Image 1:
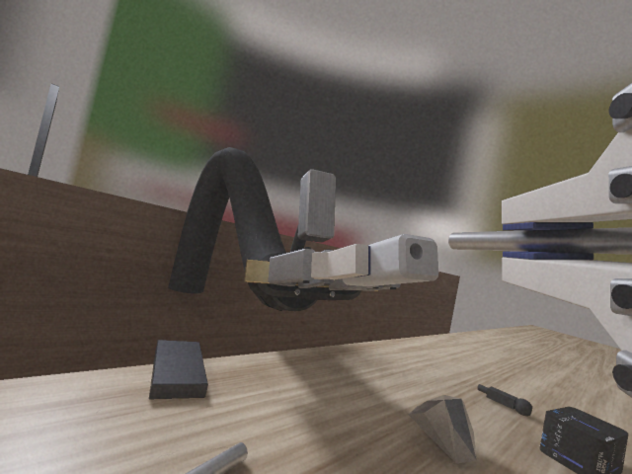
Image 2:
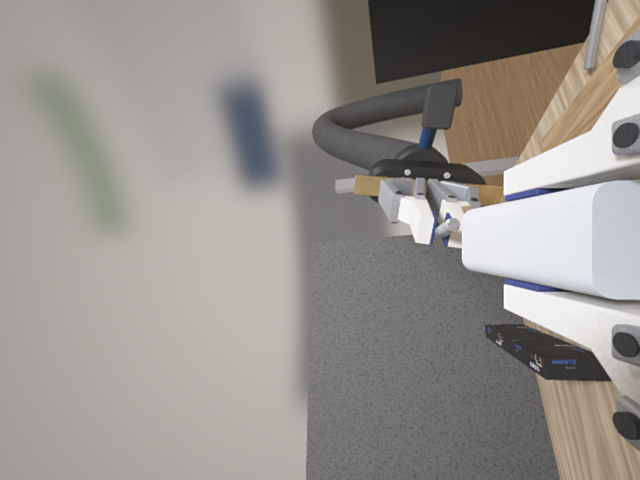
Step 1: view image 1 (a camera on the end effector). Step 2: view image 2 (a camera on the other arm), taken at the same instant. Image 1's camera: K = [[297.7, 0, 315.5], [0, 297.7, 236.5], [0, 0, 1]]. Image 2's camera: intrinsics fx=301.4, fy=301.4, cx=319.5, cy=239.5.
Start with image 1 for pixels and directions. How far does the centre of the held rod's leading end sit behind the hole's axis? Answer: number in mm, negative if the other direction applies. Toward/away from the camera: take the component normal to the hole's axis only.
-4.0

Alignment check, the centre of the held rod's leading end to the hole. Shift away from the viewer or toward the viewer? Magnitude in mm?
Away, 4.0 mm

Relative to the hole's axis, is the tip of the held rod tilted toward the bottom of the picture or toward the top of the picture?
Up

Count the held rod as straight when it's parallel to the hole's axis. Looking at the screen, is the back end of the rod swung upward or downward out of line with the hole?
downward

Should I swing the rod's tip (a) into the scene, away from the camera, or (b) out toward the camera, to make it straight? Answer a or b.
a

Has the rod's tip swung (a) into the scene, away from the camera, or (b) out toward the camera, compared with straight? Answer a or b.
b
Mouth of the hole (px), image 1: (416, 251)
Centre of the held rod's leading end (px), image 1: (452, 241)
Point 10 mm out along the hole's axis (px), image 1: (431, 247)
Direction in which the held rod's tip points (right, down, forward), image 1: [-0.48, 0.01, 0.88]
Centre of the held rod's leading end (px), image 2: (453, 224)
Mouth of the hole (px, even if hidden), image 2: (480, 231)
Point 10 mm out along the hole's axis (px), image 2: (468, 231)
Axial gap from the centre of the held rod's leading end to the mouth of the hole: 26.1 mm
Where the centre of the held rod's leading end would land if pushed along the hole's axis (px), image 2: (481, 221)
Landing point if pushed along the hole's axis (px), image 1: (409, 250)
